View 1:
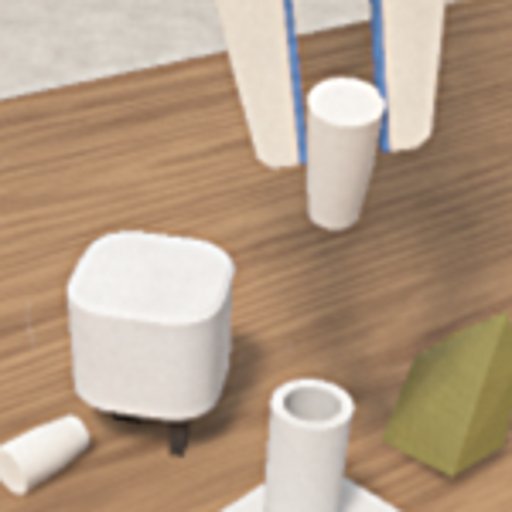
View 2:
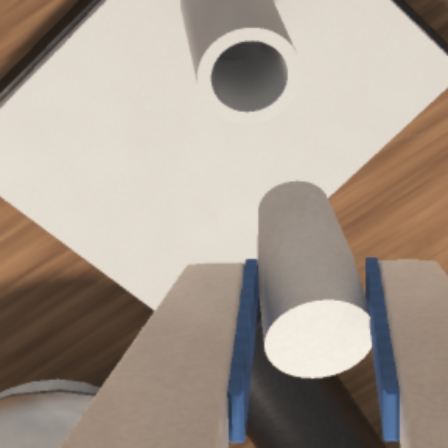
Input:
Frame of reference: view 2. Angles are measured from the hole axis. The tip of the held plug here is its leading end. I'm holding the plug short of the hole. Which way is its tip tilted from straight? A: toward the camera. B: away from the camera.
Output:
A
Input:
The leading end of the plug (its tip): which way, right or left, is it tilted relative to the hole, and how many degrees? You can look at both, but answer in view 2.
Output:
Right, 5°
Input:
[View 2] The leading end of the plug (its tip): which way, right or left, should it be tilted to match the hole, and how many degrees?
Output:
Left, 5°
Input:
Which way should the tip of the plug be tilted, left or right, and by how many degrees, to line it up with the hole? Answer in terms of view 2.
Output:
Left, 5 degrees
